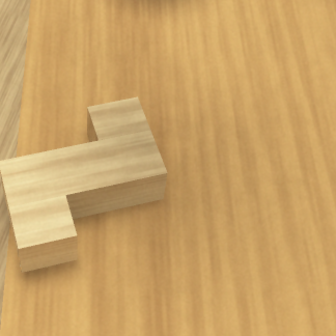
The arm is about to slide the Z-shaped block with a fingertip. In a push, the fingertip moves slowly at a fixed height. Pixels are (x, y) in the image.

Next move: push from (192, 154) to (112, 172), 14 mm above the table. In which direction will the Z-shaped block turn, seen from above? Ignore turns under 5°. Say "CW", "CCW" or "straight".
straight
